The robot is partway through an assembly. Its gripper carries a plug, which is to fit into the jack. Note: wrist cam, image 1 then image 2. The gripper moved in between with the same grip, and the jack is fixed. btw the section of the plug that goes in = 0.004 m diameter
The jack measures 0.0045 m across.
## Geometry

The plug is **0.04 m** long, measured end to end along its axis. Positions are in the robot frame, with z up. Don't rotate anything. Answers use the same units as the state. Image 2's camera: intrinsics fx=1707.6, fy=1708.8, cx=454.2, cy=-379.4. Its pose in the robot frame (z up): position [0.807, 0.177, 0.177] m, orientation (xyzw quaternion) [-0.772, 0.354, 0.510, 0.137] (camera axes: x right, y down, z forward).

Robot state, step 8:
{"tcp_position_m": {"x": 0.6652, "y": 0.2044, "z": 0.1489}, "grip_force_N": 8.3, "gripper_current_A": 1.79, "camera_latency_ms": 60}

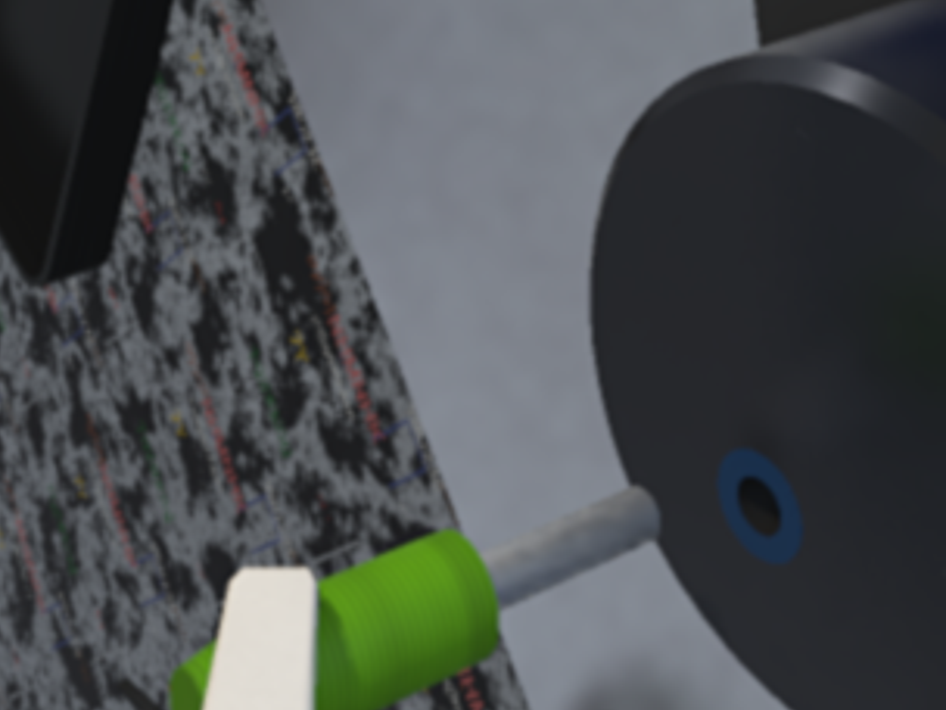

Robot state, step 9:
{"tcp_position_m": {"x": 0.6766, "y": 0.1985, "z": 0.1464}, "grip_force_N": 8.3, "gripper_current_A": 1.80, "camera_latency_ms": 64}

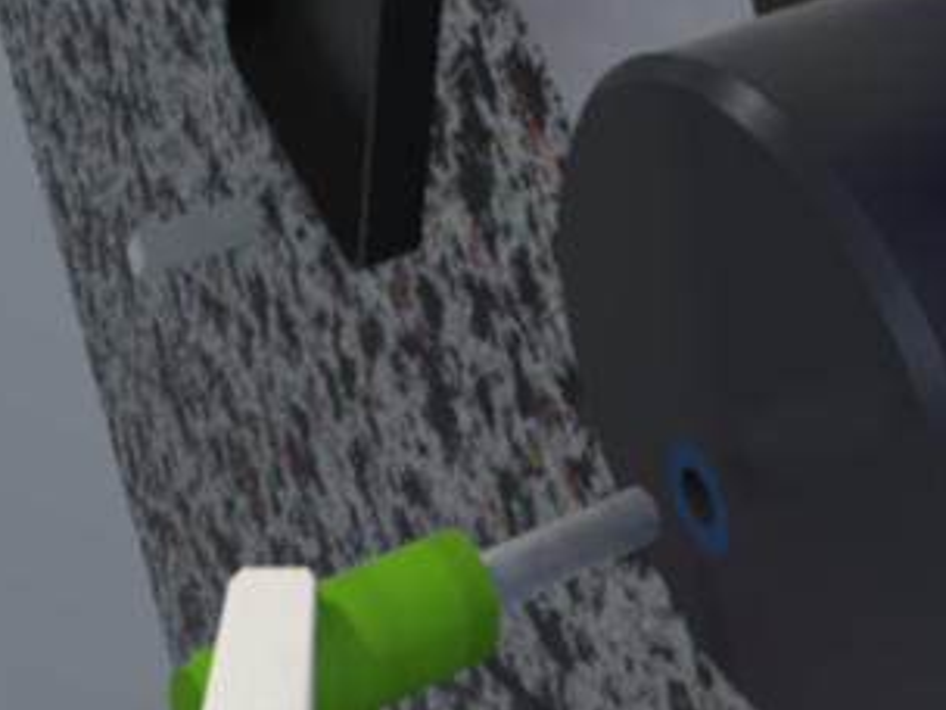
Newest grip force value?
8.3 N
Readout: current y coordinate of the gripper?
0.1985
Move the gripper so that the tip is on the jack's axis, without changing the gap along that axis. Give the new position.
{"x": 0.6769, "y": 0.1979, "z": 0.1464}
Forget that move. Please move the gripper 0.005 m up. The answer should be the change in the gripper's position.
{"x": 0.0000, "y": 0.0000, "z": 0.0050}
